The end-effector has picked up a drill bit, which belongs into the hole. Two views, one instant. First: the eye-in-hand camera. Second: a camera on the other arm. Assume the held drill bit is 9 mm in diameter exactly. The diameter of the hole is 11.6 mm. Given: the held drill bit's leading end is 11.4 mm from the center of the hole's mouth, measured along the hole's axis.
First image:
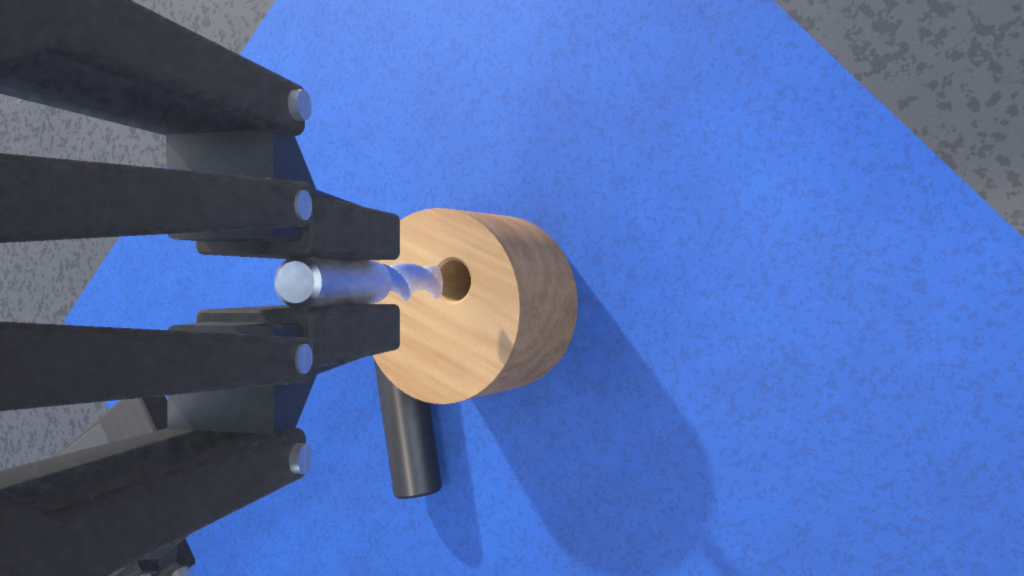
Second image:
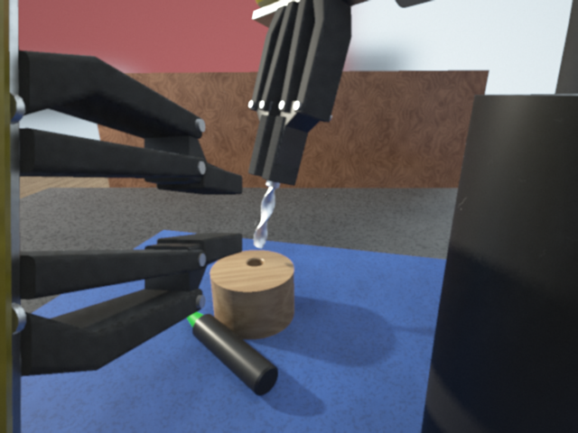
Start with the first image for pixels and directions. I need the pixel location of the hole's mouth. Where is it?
[452, 280]
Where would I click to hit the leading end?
[435, 282]
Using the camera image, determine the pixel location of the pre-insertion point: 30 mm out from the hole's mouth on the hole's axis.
[382, 281]
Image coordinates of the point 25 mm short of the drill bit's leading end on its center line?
[401, 282]
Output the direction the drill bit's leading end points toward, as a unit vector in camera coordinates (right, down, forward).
[0.23, -0.01, 0.97]
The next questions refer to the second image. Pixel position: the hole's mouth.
[255, 261]
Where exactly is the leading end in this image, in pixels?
[258, 246]
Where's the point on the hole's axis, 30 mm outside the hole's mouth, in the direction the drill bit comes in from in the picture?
[253, 221]
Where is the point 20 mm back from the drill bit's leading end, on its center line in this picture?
[264, 218]
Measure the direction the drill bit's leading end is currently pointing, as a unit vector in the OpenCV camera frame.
[-0.24, 0.96, 0.16]
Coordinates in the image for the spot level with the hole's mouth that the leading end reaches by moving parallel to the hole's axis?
[258, 261]
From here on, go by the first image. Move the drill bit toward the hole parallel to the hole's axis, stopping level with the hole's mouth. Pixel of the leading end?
[460, 281]
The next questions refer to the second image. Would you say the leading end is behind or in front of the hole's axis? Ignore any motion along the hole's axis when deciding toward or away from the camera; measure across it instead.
Behind
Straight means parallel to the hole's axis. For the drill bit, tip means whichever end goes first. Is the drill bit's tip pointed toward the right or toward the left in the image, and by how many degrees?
Toward the left, 15.5°
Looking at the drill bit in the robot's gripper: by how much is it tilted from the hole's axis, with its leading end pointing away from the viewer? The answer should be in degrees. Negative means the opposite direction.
-8.9
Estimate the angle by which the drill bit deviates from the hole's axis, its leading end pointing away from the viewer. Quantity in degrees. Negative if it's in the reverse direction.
-8.9
